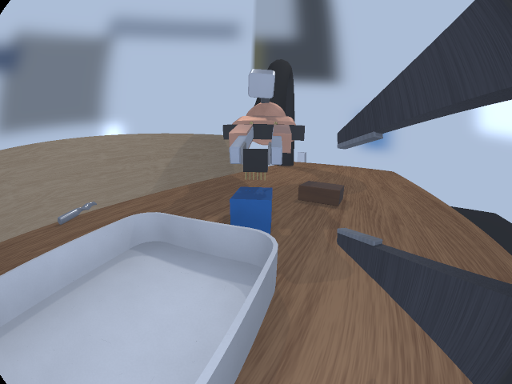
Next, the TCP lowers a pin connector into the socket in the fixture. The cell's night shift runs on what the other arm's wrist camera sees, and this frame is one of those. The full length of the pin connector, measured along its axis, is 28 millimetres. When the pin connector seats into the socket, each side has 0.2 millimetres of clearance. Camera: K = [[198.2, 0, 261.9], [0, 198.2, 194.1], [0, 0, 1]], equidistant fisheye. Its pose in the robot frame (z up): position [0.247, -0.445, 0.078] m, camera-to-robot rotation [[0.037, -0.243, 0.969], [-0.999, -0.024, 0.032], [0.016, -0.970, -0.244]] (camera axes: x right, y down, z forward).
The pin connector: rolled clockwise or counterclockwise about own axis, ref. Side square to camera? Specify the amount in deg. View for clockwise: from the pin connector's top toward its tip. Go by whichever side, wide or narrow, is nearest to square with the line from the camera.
clockwise, 6 deg

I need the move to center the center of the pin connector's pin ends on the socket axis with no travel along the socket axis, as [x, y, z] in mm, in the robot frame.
[0.0, 0.0, 0.0]

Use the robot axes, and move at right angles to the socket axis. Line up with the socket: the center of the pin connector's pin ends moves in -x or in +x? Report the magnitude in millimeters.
Can't tell exactly from this view: probably between 4.0 mm -x and 13.0 mm +x. A closer look or another angle would help.

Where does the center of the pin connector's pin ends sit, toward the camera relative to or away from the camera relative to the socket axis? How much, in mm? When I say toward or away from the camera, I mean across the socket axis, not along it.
Hard to tell from this view: probably between 5.0 mm toward and 13.0 mm away. I'd look again from closer, or from another side.
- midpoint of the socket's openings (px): (255, 190)
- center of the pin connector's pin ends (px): (255, 179)
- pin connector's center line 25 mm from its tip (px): (255, 152)
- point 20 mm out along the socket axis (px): (255, 169)
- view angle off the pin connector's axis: 80 deg
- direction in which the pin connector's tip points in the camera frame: [-0.02, 0.97, 0.24]
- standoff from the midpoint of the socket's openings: 10.8 mm
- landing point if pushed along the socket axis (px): (255, 190)
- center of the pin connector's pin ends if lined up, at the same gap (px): (255, 179)
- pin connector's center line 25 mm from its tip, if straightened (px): (255, 152)
